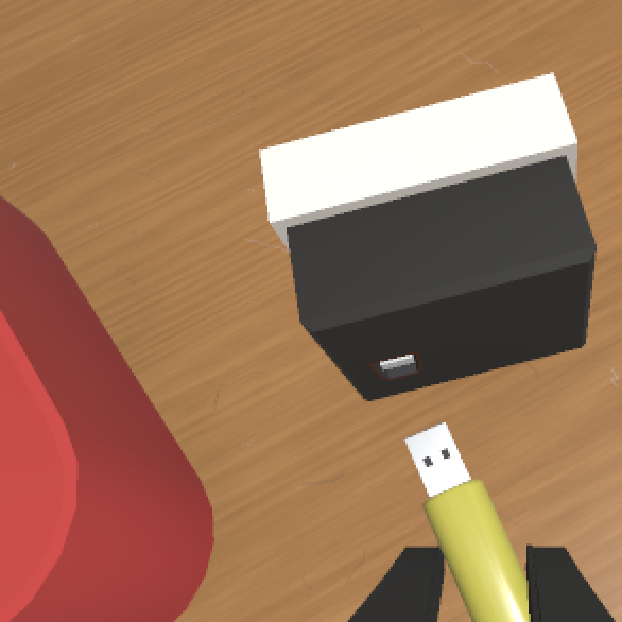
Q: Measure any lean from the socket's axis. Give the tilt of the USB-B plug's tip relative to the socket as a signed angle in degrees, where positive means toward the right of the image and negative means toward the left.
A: -12°
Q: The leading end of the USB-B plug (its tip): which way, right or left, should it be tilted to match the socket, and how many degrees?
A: Right, 12°
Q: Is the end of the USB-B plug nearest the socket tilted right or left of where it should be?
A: left
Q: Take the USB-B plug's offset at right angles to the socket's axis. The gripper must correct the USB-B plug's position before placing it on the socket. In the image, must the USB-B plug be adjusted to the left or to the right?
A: To the left
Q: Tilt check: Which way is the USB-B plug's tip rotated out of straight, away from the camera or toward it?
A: The tip is rotated 8° toward the camera.
